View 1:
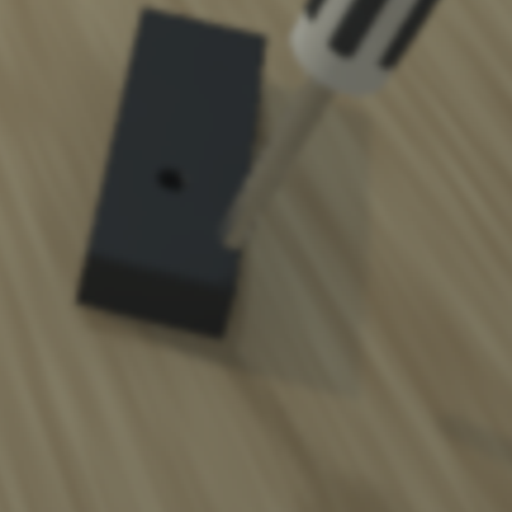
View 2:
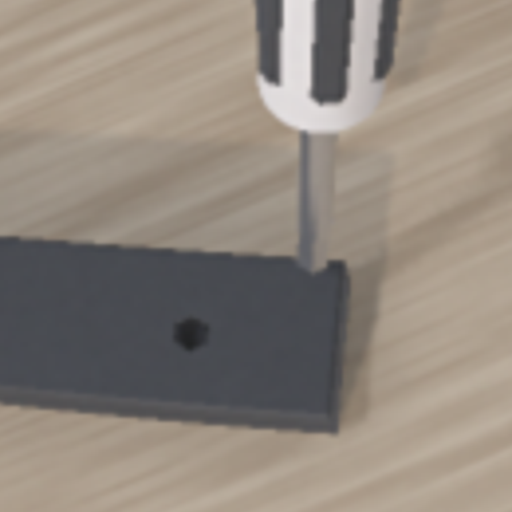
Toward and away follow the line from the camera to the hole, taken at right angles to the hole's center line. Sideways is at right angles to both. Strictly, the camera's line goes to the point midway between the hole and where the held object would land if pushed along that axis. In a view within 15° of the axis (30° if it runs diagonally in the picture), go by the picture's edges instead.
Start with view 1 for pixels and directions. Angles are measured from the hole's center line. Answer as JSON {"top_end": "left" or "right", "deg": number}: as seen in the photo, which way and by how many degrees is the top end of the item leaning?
{"top_end": "right", "deg": 10.8}
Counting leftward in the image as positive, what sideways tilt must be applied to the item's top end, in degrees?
10.8°
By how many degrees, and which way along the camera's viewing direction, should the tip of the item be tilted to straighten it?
5.6° toward the camera
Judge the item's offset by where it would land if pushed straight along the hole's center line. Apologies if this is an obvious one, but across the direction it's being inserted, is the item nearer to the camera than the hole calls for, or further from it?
nearer
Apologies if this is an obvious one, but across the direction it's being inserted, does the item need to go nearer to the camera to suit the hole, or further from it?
further
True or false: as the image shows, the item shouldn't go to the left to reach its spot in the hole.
False
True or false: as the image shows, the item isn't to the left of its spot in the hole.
True
